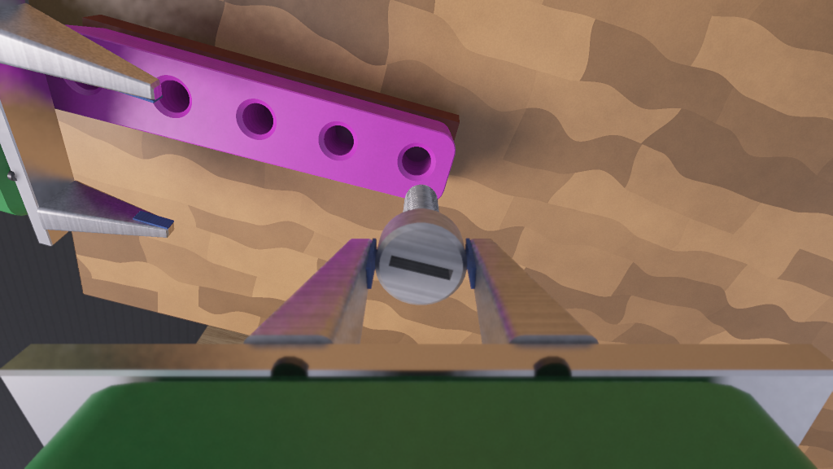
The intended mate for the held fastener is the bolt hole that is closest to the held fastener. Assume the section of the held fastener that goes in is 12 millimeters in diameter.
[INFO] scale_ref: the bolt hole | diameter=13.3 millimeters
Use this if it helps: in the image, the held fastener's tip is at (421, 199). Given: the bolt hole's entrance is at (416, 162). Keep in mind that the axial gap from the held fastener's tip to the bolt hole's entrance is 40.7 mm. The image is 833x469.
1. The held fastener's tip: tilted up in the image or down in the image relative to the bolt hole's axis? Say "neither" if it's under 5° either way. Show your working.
Tip at (421, 199)
50 mm back along its center line: (421, 263)
If it were straight, that would be at (421, 263)
The difference has a component of 0.0 px up in the image
At about 3.58 px/mm, that's 0.0 / 3.58 = 0.0 mm
Its back end leans asin(0.0 / 50) = 0° that way
Answer: neither

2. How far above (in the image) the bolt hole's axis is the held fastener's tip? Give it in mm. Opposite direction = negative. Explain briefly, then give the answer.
Tip at (421, 199), bolt hole at (416, 162)
Gap along the axis ≈ 40.7 mm
Pushed straight in, it lands at (421, 171)
Its miss has a component of 8.8 px down in the image
Scale that way ≈ 2.19 px/mm
Offset = 8.8 / 2.19 = 4.0 mm
Answer: -4.0

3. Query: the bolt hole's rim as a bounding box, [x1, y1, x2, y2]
[401, 147, 431, 176]

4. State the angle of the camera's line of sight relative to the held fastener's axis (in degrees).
18°

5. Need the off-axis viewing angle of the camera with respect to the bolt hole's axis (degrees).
13°

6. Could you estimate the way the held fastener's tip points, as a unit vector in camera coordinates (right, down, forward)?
[0.00, -0.40, 0.92]
